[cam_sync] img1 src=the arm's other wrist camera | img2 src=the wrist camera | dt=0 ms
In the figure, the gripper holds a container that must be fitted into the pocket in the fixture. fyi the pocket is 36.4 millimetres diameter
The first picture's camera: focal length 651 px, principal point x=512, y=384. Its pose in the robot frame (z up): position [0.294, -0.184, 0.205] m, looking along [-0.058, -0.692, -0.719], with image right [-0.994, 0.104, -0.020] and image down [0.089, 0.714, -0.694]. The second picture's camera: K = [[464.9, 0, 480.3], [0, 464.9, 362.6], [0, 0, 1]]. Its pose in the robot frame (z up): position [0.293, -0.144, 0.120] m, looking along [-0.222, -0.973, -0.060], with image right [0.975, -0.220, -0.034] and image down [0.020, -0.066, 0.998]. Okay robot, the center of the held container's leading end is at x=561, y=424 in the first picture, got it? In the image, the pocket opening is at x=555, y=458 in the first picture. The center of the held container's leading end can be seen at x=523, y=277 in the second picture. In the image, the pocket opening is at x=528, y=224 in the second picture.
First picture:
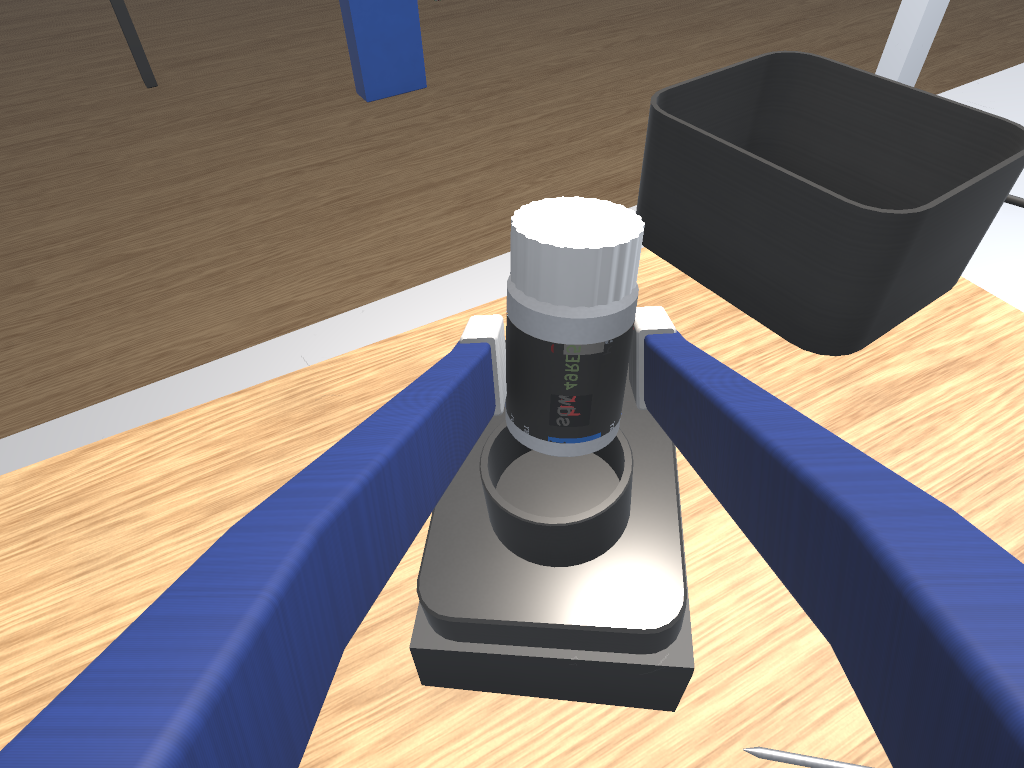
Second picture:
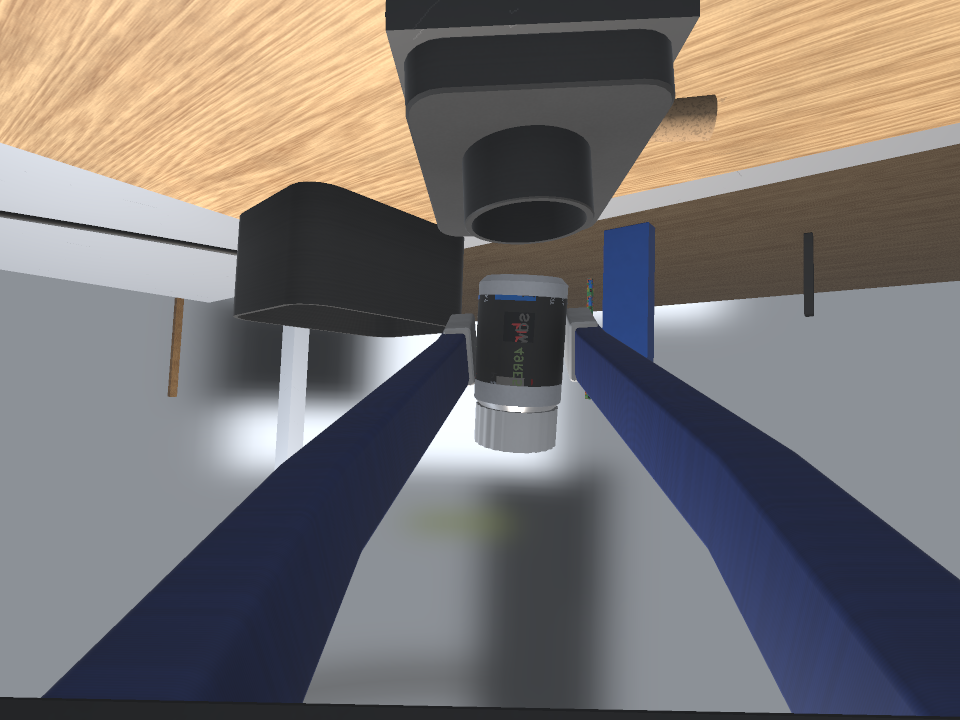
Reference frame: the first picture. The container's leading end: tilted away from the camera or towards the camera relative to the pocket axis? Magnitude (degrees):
Towards, 9°
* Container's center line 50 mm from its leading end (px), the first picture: x=576, y=229
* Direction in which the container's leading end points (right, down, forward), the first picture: [-0.01, 0.80, 0.59]
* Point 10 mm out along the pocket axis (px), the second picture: x=529, y=255
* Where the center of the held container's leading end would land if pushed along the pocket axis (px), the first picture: x=564, y=468
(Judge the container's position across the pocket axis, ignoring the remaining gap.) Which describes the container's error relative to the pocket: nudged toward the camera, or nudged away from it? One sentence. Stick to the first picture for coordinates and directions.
It's nudged toward the camera.
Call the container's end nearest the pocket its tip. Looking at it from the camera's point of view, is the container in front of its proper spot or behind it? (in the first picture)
front
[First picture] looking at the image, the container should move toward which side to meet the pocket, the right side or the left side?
the left side
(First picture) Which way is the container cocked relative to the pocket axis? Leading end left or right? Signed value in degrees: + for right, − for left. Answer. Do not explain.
-6
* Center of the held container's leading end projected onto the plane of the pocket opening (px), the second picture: x=521, y=220
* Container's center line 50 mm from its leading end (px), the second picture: x=515, y=435
